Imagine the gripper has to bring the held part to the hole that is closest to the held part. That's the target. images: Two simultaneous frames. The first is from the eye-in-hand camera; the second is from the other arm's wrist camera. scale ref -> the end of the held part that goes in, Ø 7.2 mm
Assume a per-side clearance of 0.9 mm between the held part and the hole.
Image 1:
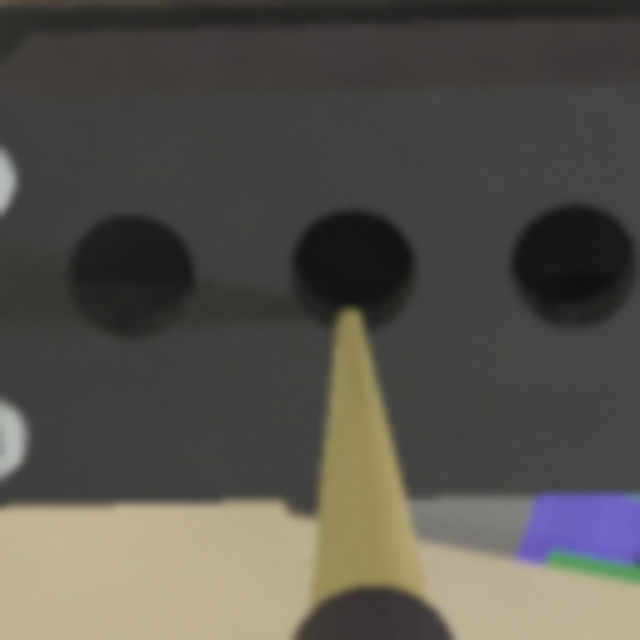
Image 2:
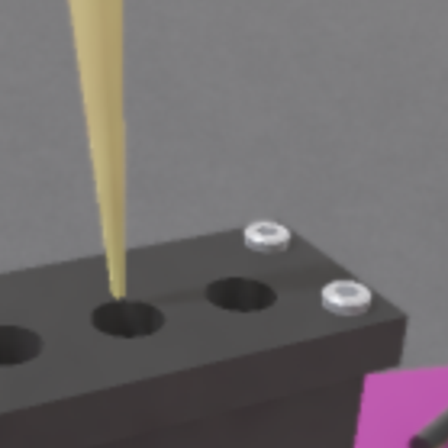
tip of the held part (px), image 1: (349, 320)
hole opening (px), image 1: (353, 271)
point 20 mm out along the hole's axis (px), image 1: (348, 344)
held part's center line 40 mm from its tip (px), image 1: (367, 588)
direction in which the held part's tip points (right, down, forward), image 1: [-0.04, -0.31, 0.95]
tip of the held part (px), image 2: (118, 295)
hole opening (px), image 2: (127, 318)
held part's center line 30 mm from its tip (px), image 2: (98, 36)
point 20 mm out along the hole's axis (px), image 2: (132, 157)
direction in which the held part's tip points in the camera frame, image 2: [0.05, 0.88, 0.46]
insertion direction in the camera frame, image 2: [-0.05, 0.83, 0.55]
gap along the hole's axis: 1.5 mm
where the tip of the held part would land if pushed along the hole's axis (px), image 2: (118, 306)
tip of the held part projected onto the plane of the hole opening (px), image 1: (349, 315)
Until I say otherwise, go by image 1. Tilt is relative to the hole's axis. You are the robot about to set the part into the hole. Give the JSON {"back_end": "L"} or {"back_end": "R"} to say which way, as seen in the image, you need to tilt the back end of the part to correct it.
{"back_end": "L"}
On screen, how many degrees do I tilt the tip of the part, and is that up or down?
7.5°, down
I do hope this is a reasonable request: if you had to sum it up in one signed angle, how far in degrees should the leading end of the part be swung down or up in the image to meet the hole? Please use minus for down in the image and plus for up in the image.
-7.5°
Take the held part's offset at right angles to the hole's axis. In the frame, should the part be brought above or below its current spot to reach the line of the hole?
Above
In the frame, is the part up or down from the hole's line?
It's down from the line in the frame.
